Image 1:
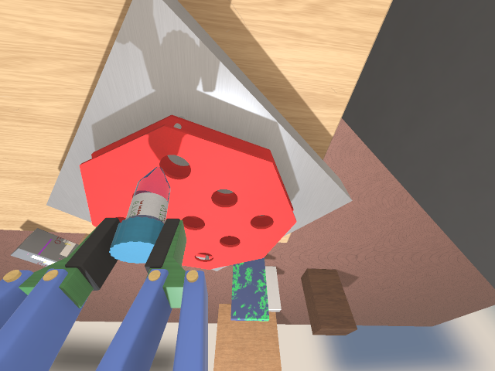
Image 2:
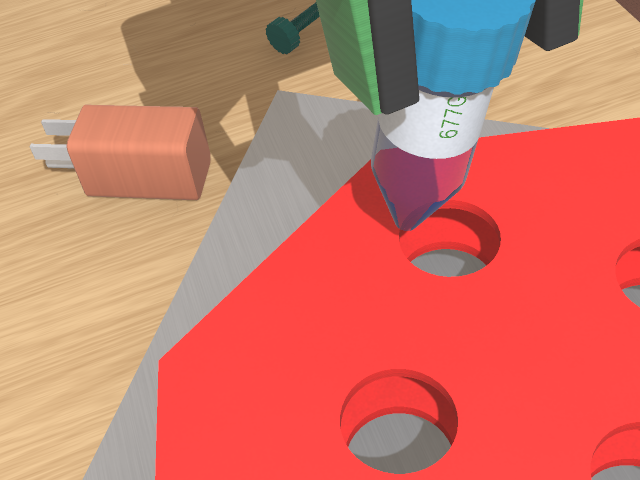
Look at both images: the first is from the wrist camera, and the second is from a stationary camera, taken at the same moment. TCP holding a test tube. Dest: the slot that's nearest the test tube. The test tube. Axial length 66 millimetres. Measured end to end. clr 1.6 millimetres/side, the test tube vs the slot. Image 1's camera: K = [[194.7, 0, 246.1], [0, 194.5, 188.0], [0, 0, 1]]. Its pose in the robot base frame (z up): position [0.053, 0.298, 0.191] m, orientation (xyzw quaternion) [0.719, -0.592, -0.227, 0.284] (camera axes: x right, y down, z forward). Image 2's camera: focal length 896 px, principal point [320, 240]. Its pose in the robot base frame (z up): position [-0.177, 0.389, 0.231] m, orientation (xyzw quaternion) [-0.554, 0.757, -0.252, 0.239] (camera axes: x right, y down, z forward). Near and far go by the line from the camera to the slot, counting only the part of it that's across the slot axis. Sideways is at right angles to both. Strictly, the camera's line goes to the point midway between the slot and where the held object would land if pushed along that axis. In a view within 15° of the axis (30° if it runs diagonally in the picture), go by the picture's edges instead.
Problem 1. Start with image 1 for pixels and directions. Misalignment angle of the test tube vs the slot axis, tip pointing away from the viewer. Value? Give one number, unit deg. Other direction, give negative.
-1
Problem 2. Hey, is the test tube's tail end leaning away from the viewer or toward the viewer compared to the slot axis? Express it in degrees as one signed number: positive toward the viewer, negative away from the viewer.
-1
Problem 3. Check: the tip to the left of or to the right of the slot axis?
Left
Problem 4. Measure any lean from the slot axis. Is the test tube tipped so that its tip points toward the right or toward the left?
Its tip points toward the left.
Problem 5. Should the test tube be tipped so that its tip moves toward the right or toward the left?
Its tip should move toward the right.
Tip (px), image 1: [158, 169]
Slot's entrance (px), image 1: [175, 167]
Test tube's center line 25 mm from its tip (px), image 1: [152, 194]
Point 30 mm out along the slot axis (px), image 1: [163, 194]
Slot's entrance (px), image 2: [449, 236]
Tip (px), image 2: [406, 222]
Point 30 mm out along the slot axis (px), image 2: [453, 145]
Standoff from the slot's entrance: 7.0 mm
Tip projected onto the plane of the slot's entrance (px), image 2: [406, 241]
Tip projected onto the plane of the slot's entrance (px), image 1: [161, 163]
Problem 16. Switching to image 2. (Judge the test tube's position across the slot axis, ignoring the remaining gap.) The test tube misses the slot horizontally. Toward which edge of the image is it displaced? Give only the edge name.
left
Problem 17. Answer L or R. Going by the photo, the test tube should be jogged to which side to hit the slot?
R
